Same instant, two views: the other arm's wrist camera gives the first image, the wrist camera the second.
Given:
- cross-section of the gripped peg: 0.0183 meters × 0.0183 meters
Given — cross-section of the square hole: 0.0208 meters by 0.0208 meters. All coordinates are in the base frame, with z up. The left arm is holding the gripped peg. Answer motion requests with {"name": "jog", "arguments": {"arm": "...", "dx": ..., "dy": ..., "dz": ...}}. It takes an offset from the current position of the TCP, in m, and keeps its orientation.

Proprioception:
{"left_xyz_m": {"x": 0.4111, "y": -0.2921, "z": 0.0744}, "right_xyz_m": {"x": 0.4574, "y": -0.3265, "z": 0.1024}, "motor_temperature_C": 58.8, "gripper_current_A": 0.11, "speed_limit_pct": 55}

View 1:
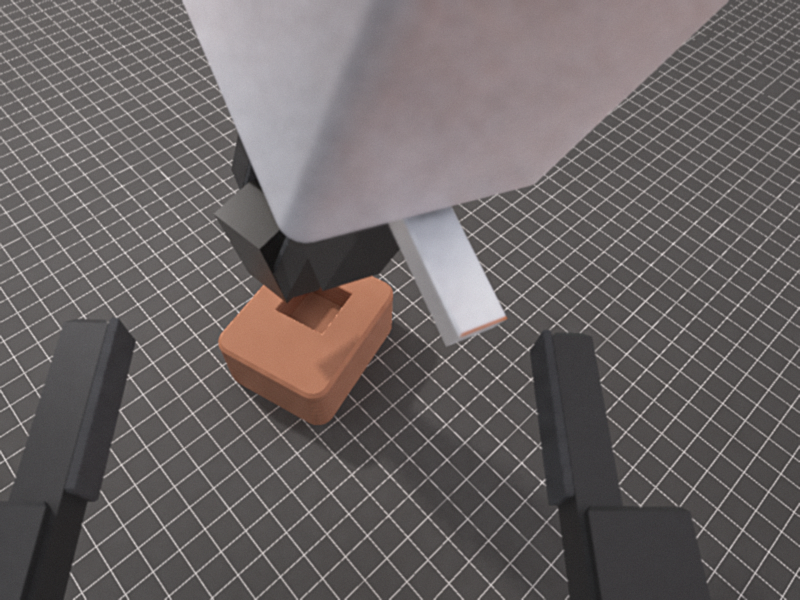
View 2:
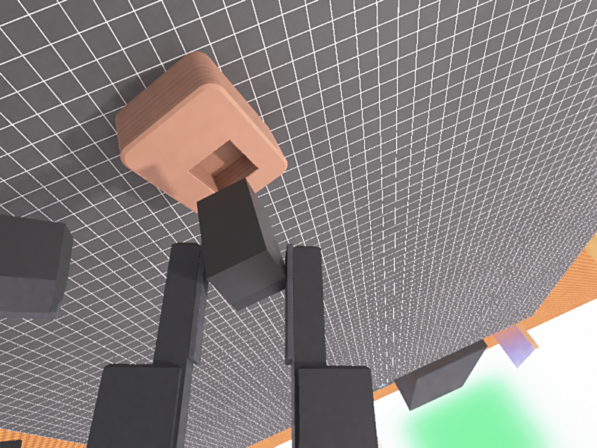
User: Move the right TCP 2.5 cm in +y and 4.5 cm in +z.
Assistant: {"name": "jog", "arguments": {"arm": "right", "dx": 0.0000, "dy": 0.0250, "dz": 0.0450}}
